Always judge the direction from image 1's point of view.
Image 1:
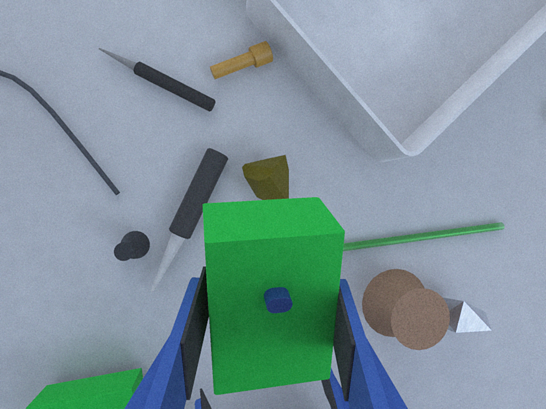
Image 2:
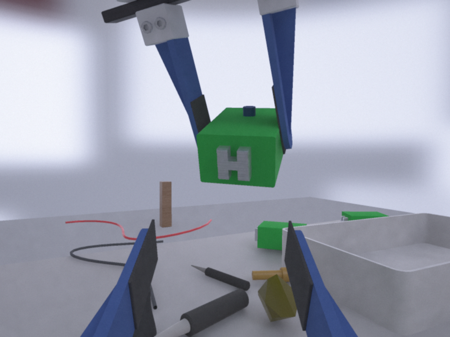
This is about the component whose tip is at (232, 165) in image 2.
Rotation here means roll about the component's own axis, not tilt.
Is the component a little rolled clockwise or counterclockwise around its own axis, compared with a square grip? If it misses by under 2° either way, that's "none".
Counterclockwise

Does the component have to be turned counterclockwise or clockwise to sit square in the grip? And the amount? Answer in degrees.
Clockwise, 10°
